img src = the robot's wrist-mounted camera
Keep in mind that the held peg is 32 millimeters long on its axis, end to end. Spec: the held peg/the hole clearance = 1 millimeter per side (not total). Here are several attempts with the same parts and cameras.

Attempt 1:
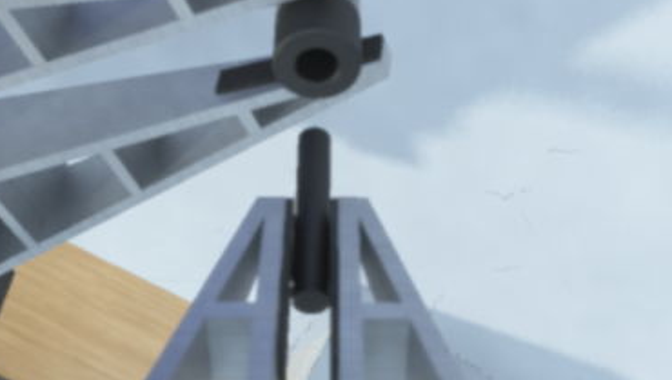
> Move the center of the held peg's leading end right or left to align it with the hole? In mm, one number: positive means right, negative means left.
0
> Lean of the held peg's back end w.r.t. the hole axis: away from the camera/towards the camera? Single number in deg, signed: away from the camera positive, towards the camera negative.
0
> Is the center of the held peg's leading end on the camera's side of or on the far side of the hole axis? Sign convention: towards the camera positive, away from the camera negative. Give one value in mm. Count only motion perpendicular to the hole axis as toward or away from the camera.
-4
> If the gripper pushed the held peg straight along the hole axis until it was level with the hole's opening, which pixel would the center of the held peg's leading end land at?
(315, 84)
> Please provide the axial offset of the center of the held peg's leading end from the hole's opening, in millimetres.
13 mm

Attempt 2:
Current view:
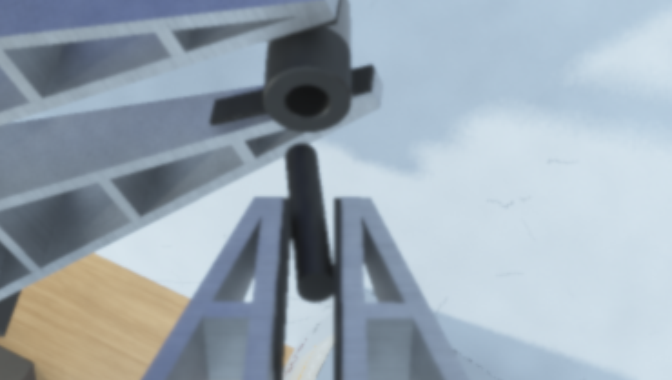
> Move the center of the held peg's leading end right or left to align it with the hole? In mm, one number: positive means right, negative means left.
1
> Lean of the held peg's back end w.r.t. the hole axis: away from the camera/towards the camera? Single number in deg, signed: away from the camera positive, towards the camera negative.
-13
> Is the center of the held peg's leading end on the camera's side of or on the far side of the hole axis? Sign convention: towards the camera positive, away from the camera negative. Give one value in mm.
-2
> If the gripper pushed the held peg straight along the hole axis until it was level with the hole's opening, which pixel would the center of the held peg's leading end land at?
(302, 109)
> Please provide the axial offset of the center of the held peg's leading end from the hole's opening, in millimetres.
11 mm

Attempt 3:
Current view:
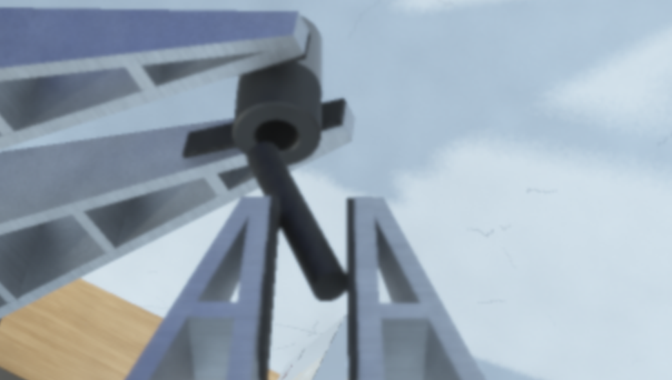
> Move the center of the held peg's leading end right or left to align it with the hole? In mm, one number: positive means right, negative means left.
2
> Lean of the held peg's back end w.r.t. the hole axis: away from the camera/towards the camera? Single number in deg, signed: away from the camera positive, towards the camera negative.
-11
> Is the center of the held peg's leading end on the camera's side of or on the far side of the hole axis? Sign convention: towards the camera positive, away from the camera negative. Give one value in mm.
3
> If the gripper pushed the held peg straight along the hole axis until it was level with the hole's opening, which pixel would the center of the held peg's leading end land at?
(264, 123)
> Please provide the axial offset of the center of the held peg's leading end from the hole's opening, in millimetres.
8 mm

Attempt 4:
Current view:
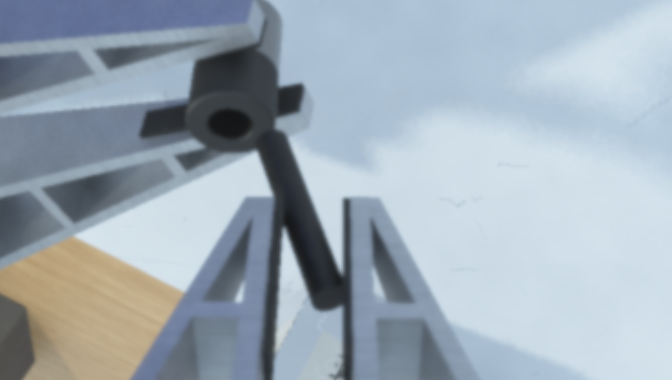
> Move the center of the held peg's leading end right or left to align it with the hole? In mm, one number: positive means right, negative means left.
-7
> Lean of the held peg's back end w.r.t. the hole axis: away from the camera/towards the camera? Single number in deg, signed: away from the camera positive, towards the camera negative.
-7
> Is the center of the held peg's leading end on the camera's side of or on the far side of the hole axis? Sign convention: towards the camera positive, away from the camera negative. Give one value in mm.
3
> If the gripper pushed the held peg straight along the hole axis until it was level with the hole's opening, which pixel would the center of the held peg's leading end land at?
(273, 115)
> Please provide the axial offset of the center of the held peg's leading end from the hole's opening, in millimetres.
6 mm

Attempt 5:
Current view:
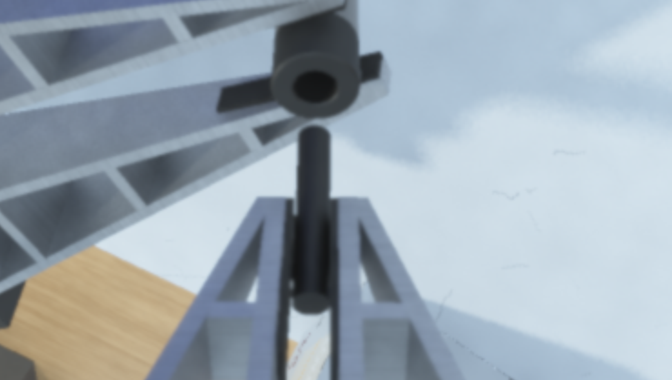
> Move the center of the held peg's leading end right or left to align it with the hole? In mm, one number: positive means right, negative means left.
0
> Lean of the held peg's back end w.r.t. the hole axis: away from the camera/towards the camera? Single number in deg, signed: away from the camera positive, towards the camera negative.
0
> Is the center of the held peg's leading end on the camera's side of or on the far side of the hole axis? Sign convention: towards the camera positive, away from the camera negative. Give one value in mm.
0
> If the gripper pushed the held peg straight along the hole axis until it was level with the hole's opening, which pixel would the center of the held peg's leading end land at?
(315, 88)
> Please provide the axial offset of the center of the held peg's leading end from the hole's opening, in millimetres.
11 mm

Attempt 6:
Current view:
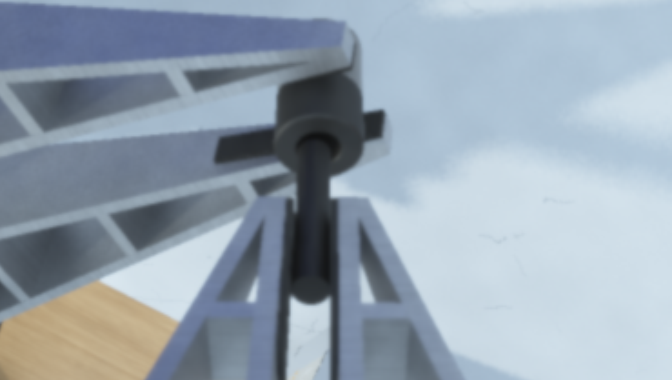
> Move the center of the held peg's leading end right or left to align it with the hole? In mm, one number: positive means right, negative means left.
1
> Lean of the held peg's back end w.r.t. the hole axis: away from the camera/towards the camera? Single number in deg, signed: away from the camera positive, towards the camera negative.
-11
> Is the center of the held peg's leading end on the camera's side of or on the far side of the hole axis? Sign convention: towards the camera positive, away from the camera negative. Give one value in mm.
2
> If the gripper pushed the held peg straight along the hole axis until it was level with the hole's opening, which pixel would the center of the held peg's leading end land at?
(314, 141)
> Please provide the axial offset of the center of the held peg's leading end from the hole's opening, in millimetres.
3 mm

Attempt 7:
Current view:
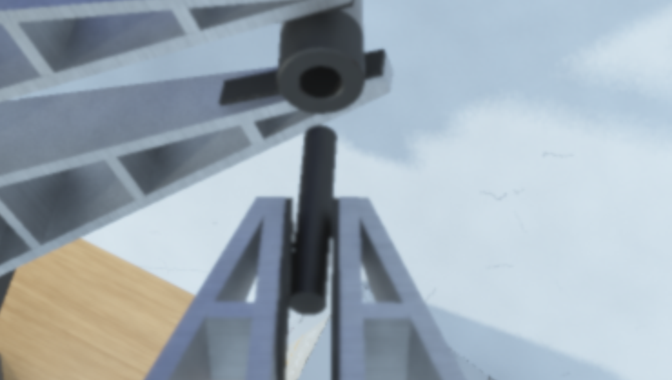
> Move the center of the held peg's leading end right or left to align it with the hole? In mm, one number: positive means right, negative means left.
0
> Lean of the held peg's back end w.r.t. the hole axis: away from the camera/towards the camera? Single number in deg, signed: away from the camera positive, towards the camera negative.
0
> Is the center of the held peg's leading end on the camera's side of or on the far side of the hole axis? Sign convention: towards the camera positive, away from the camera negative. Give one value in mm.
1
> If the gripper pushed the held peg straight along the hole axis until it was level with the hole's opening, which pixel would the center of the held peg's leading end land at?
(321, 77)
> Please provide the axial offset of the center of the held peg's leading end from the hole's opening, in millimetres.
14 mm

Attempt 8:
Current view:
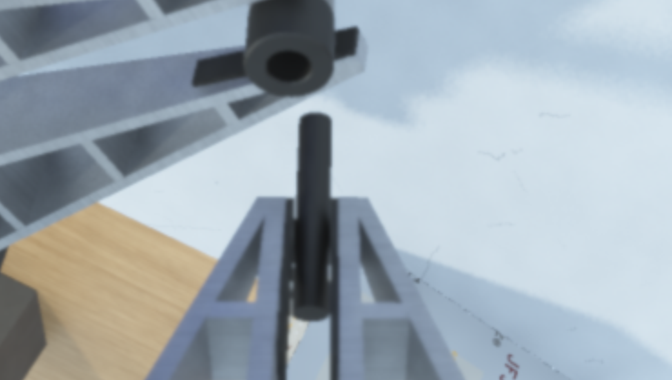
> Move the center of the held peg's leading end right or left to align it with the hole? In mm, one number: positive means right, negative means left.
-4
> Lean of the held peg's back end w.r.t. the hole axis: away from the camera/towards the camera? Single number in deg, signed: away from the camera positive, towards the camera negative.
8
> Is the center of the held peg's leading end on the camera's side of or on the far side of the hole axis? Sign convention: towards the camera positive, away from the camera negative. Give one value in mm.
1
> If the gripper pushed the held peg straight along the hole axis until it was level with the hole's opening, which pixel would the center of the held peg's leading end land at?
(316, 66)
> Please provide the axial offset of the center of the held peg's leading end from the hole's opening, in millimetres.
12 mm
